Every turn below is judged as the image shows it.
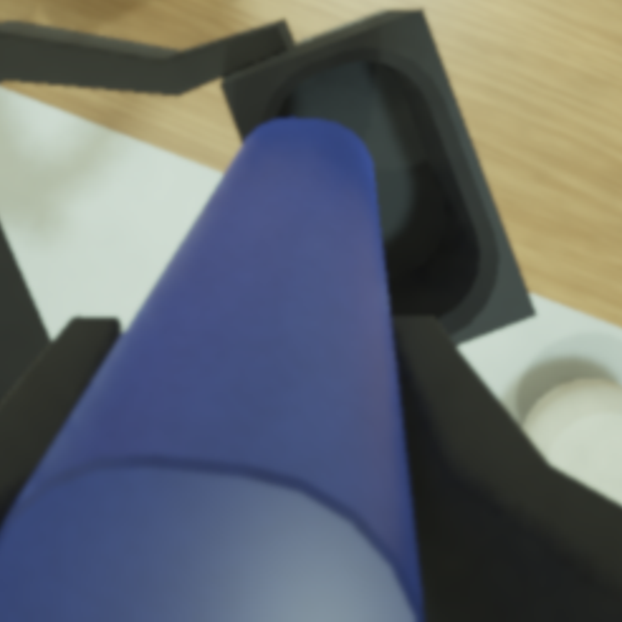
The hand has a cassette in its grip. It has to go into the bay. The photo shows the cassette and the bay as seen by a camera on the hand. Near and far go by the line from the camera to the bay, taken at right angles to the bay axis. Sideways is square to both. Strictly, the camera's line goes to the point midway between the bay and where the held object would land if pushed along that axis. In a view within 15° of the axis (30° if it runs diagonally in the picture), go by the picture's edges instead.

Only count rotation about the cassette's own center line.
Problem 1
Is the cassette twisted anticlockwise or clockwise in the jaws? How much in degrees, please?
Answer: Clockwise, 1°
